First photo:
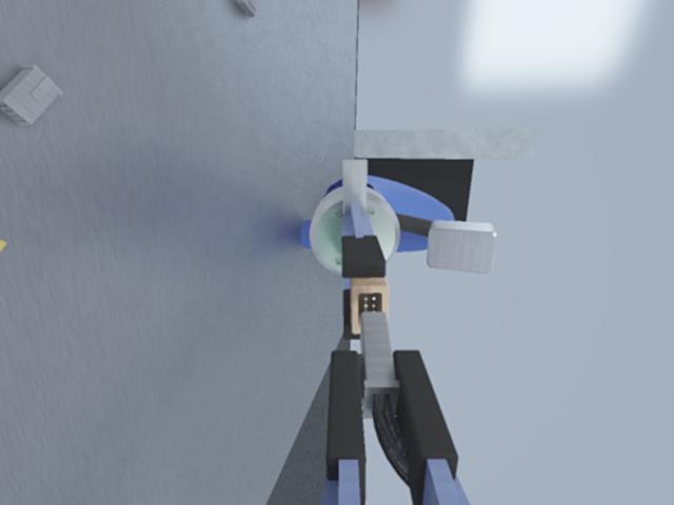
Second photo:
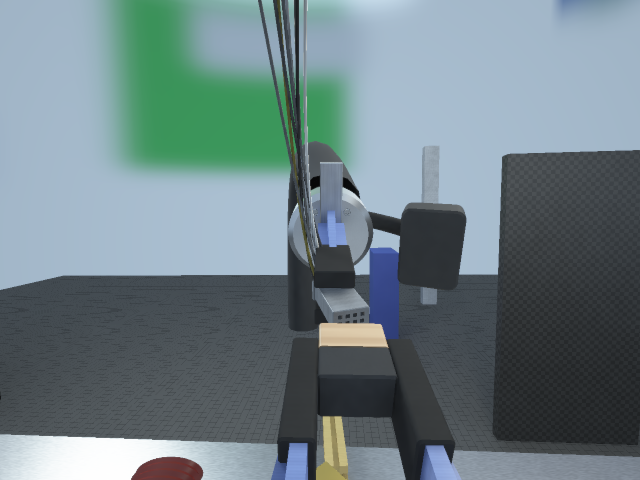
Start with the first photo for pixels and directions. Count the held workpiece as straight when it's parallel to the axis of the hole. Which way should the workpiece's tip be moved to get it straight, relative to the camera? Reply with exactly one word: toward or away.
away
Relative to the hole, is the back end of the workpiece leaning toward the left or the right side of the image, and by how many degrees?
Toward the left side, 3 degrees
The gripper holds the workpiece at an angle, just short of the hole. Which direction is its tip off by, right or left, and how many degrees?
Right, 3 degrees
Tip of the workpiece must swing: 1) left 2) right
1
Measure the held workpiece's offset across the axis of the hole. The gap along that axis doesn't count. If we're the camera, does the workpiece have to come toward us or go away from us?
away from us
